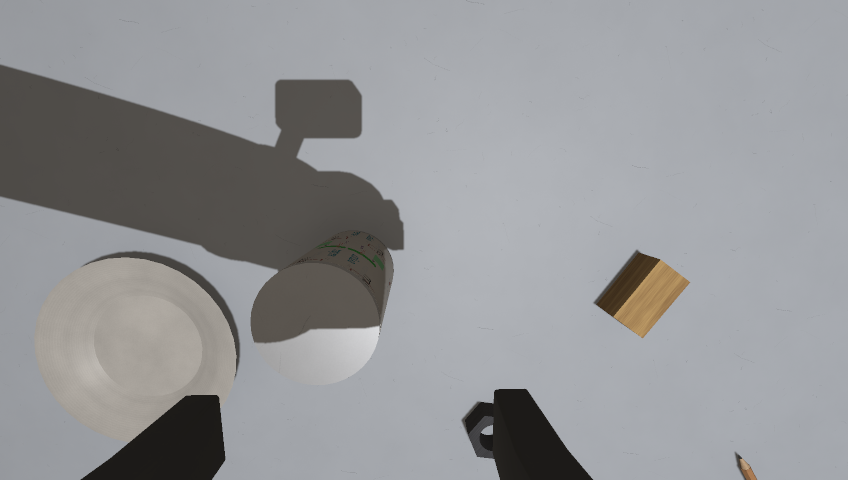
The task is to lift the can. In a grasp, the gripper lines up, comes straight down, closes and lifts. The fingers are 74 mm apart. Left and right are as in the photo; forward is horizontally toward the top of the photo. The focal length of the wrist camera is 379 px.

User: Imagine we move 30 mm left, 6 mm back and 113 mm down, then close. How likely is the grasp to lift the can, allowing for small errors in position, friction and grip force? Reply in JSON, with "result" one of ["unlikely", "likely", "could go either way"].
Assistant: {"result": "could go either way"}
